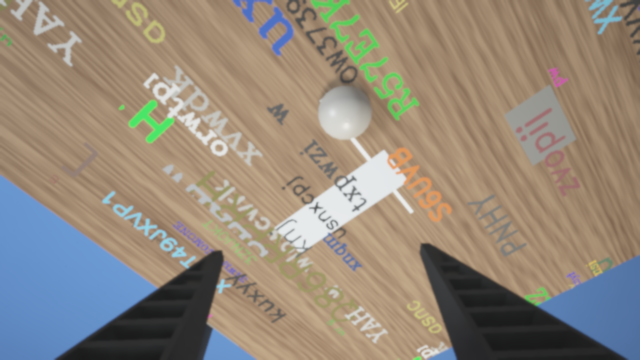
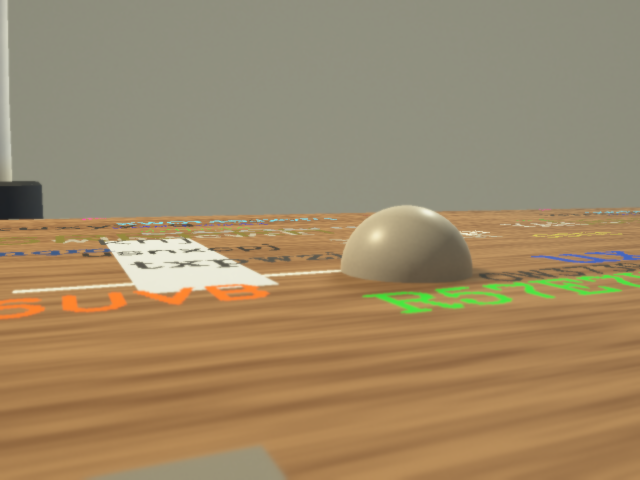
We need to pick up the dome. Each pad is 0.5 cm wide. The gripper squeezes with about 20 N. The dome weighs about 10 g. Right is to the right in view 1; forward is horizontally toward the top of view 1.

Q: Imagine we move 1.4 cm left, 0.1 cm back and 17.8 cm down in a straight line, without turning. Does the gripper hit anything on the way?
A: Yes
